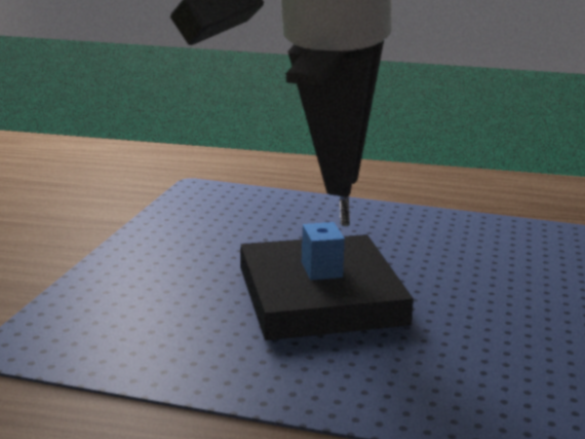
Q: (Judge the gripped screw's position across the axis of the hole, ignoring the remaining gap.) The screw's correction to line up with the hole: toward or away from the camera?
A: Toward
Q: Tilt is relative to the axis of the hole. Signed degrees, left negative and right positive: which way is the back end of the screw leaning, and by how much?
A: -4°
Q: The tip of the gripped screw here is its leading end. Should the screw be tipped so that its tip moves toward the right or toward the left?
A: Its tip should move toward the left.
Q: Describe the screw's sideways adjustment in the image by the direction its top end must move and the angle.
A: Right, 4°
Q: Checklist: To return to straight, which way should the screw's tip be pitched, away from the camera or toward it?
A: The tip should be pitched 11° toward the camera.
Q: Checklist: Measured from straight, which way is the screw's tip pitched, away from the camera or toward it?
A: The tip is pitched 11° away from the camera.
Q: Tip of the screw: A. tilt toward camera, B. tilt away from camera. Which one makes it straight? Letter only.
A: A
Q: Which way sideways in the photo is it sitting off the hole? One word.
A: right
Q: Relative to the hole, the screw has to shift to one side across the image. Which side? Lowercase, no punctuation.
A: left
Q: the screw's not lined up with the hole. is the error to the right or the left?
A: to the right
